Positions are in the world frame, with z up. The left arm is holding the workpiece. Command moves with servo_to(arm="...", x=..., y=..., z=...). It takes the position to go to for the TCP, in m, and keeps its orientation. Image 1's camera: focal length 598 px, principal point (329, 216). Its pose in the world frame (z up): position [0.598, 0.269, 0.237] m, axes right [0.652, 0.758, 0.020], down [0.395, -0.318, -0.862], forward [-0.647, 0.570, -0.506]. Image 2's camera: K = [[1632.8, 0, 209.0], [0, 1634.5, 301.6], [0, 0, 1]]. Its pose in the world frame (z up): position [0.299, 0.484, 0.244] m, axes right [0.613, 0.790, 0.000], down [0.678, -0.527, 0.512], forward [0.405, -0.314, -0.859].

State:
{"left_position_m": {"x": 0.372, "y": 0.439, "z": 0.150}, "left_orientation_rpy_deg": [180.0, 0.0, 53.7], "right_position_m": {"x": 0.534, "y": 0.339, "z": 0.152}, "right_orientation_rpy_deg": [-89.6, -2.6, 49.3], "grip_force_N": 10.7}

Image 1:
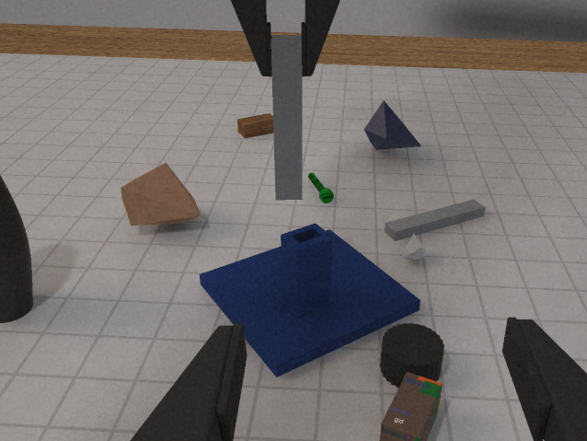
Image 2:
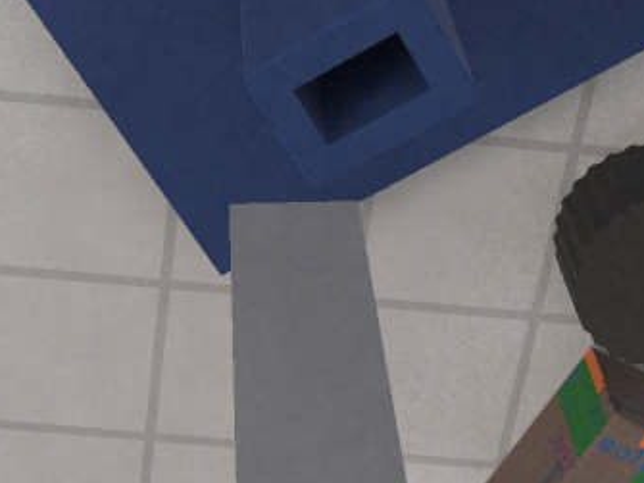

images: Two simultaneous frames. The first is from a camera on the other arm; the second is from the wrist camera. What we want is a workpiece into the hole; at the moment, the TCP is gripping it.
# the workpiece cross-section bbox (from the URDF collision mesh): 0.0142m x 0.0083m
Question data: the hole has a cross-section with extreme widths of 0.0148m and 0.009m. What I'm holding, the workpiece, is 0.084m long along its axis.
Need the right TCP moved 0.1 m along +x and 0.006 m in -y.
servo_to(arm="right", x=0.634, y=0.333, z=0.152)

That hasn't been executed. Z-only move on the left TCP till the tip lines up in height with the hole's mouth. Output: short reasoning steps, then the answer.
Now at {"x": 0.372, "y": 0.439, "z": 0.150}
Move by {"x": 0.000, "y": 0.000, "z": -0.028}
x: 0.372 + 0.000 = 0.372
y: 0.439 + 0.000 = 0.439
z: 0.150 - 0.028 = 0.122
So: servo_to(arm="left", x=0.372, y=0.439, z=0.122)
